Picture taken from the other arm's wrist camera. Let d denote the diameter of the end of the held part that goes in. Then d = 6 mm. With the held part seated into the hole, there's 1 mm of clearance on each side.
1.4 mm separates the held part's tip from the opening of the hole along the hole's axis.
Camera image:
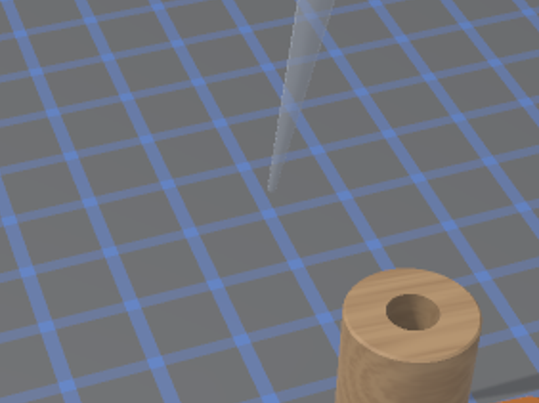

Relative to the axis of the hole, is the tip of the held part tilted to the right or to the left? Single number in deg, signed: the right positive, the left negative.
-9.6
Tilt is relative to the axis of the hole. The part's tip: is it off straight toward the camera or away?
Toward, by 6.6°.
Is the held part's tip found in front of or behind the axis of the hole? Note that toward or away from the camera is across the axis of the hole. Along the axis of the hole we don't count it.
behind
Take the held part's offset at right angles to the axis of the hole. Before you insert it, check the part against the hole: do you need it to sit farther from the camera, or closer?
Closer
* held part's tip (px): (271, 190)
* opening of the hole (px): (413, 312)
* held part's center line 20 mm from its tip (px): (298, 76)
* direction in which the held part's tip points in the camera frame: [-0.26, 0.73, 0.63]
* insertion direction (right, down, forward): [-0.09, 0.68, 0.73]
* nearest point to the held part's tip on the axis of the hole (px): (413, 305)
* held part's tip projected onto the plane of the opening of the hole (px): (270, 197)
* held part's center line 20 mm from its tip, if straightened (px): (274, 80)
